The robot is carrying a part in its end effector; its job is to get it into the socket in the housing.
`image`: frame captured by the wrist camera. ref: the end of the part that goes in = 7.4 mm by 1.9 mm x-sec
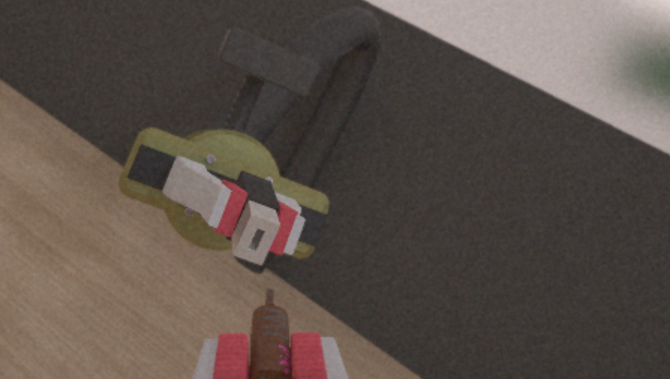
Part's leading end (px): (268,299)
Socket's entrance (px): (256,240)
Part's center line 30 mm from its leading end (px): (269,373)
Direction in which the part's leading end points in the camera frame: [0.00, -0.16, 0.99]
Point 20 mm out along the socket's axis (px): (262,268)
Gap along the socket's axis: 41 mm
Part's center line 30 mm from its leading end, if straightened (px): (284,375)
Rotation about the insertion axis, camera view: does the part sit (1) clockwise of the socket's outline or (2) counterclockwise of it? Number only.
2
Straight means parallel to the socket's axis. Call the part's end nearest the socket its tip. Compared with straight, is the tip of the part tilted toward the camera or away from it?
The tip is tilted 3° away from the camera.
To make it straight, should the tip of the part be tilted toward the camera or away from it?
The tip should be tilted 3° toward the camera.
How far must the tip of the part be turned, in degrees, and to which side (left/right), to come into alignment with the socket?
6 degrees, left
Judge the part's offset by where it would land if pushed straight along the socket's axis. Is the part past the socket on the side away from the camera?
No
